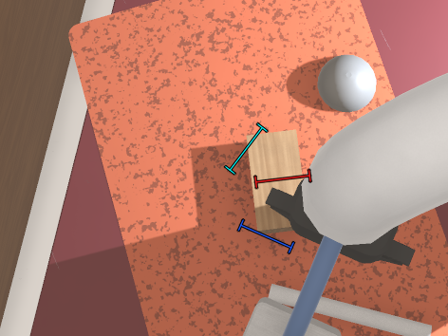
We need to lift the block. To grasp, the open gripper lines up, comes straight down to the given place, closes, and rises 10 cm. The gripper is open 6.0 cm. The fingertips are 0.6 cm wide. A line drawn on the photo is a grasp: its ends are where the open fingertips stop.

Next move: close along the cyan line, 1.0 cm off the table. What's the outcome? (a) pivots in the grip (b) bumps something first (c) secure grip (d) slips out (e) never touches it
d
